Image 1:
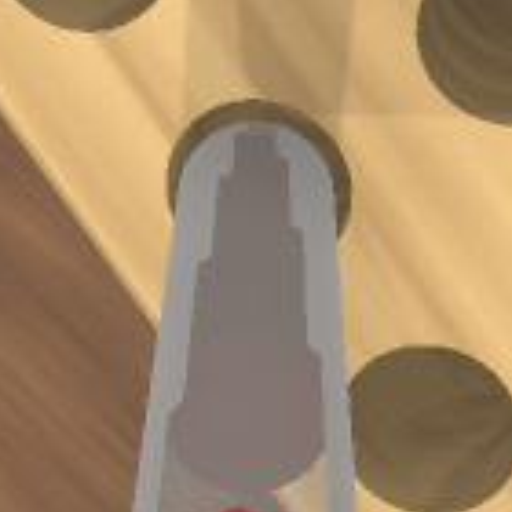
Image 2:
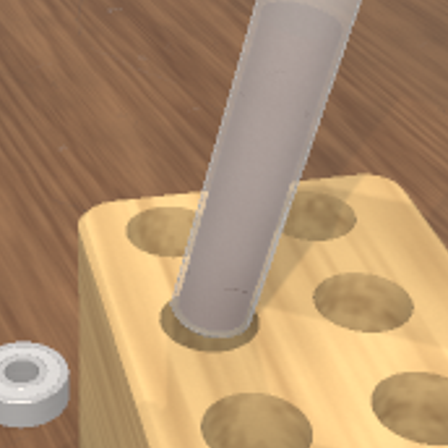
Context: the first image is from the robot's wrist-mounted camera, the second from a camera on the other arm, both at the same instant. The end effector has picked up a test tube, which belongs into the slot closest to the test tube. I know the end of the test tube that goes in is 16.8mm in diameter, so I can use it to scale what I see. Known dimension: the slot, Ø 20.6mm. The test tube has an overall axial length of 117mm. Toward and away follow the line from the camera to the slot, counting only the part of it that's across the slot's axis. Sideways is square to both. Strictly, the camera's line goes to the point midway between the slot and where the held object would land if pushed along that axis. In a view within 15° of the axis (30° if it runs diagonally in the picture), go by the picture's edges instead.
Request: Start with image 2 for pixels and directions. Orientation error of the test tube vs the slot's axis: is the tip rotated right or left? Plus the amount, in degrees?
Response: left, 10°

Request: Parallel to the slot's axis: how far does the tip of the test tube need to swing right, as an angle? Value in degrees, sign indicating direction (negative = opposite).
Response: 10
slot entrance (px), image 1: (258, 189)
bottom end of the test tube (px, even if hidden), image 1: (255, 193)
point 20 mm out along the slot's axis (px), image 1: (224, 256)
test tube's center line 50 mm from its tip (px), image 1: (250, 352)
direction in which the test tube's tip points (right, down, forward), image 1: [0.02, -0.22, 0.98]
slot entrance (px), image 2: (209, 320)
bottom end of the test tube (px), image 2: (209, 314)
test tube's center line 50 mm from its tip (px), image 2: (277, 97)
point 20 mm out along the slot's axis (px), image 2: (216, 239)
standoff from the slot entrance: 1 mm
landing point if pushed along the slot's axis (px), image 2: (209, 320)
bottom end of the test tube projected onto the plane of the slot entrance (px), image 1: (258, 189)
